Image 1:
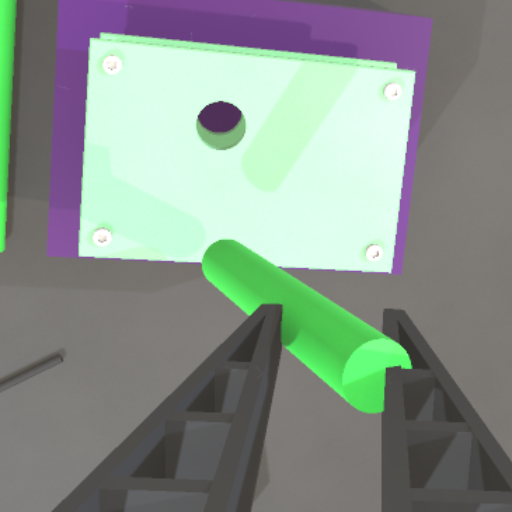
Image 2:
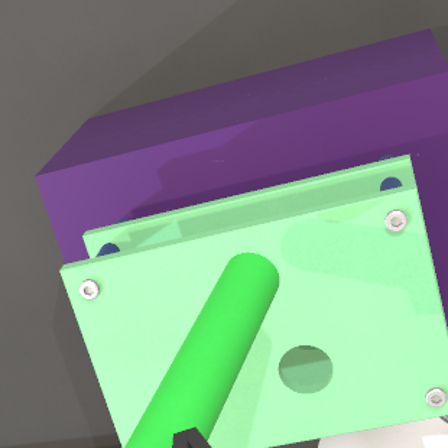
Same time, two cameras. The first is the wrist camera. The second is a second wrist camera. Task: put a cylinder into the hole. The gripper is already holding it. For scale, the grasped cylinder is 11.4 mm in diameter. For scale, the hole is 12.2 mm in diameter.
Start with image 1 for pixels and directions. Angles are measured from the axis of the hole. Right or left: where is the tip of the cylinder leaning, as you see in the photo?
left

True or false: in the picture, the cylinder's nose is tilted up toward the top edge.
False

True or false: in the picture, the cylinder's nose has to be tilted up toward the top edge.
True

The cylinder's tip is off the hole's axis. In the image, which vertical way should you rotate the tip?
Up

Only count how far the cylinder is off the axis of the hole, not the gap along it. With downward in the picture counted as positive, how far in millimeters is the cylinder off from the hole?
+30 mm

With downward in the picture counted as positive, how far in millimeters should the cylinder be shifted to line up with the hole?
-30 mm

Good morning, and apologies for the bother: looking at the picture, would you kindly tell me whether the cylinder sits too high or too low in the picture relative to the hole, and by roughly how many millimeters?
Too low, by 30 mm
